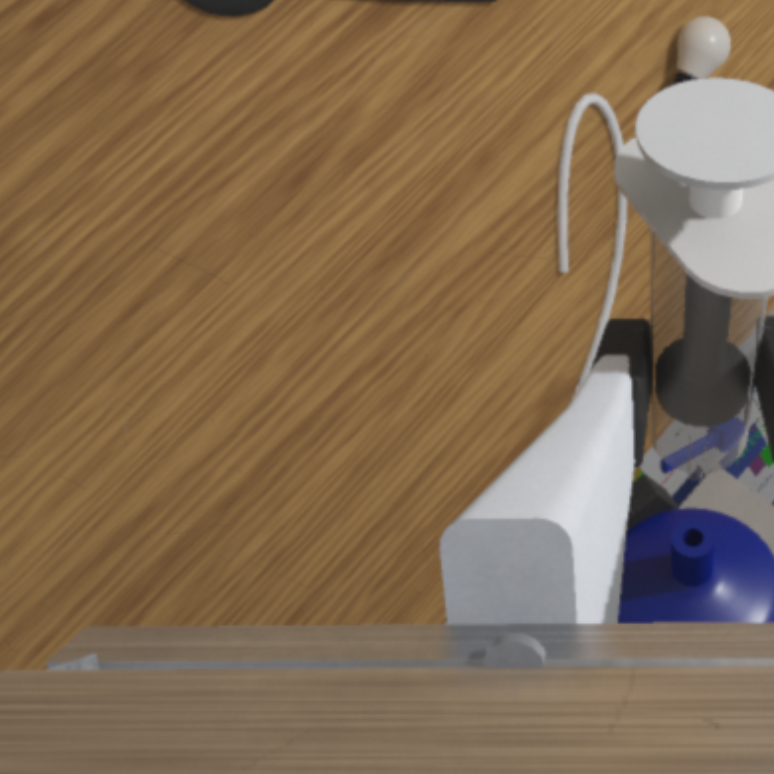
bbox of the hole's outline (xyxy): [682, 528, 703, 546]
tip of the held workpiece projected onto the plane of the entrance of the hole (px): x=694, y=537
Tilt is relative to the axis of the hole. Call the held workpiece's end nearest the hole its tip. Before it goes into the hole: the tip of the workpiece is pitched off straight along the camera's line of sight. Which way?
Away from the lens
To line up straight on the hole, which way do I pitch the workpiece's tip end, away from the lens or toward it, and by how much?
Toward the lens, 3°
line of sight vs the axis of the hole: 31 deg
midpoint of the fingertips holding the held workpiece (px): x=703, y=355
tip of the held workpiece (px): x=695, y=474
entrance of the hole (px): x=693, y=537
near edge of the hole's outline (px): x=692, y=546
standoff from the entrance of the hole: 29 mm
